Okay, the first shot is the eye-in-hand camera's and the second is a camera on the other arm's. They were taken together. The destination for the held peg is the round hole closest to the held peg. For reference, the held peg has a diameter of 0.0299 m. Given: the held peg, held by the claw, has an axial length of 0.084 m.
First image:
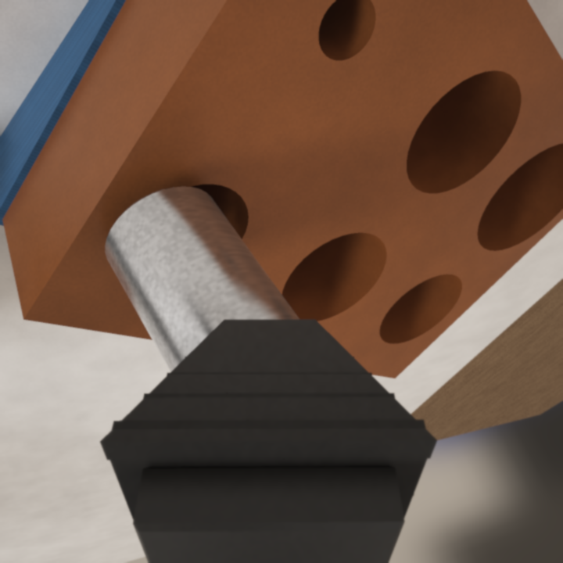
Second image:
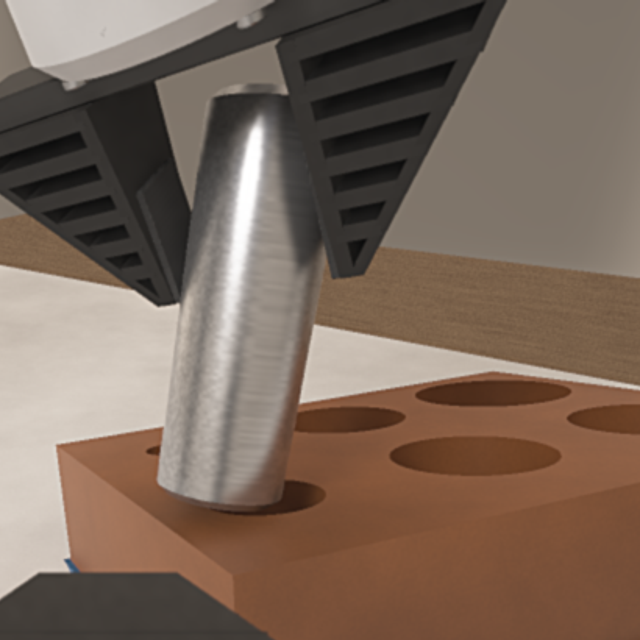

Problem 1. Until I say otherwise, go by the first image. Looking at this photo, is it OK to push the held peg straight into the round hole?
Not yet. Swing the held peg's rear end 5 degrees left and 11 degrees to the near side, pivoting on its tip. Move the held peg 8.1 mm right and 9.8 mm to the far side. Then slide it straight in.
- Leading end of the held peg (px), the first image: [159, 227]
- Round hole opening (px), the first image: [197, 231]
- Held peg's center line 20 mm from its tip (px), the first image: [197, 285]
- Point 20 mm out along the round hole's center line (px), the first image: [224, 280]
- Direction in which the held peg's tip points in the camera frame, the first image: [-0.54, -0.73, 0.42]
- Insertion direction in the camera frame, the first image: [-0.43, -0.67, 0.60]
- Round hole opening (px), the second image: [263, 496]
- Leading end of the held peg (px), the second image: [217, 495]
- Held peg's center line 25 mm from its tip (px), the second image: [234, 390]
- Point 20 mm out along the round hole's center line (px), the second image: [260, 415]
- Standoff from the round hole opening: 2.9 mm
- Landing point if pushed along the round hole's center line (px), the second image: [218, 506]
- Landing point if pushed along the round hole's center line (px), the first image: [156, 220]
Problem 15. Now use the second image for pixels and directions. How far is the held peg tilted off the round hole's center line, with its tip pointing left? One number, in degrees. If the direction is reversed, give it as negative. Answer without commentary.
12
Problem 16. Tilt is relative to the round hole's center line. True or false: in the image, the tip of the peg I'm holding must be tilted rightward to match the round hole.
True
